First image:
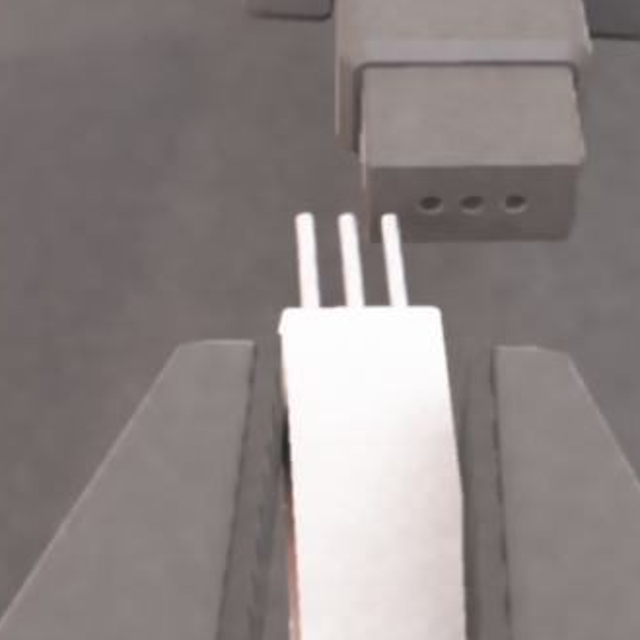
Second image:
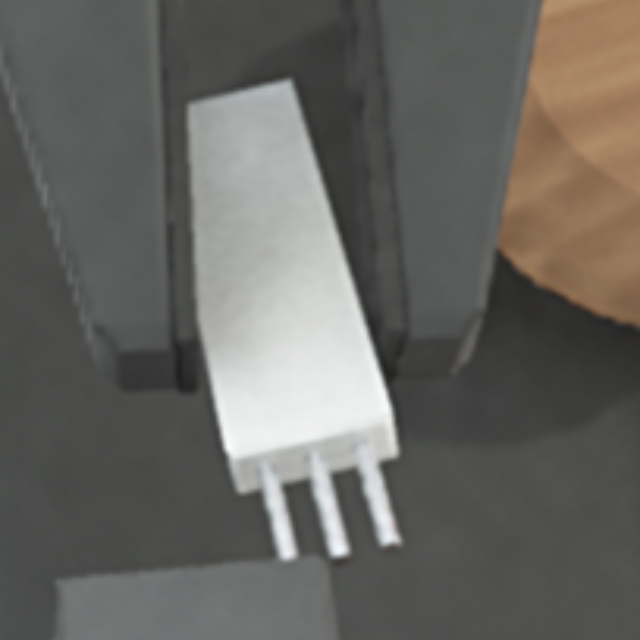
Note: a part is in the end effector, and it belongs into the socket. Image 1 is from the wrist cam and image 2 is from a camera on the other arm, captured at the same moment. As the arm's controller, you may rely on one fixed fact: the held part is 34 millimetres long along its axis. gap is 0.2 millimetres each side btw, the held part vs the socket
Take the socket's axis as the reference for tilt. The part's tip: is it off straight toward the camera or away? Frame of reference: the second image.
Toward, by 6°.
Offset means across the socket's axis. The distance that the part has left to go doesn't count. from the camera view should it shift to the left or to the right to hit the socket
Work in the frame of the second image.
to the left
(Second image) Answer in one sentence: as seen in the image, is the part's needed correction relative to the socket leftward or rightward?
Its needed correction is leftward.
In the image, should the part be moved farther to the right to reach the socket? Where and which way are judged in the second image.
No
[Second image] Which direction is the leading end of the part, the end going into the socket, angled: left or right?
right
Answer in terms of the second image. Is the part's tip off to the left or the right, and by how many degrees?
The right, 4°
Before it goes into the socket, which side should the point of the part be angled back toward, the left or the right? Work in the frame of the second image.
It should be angled back toward the left.
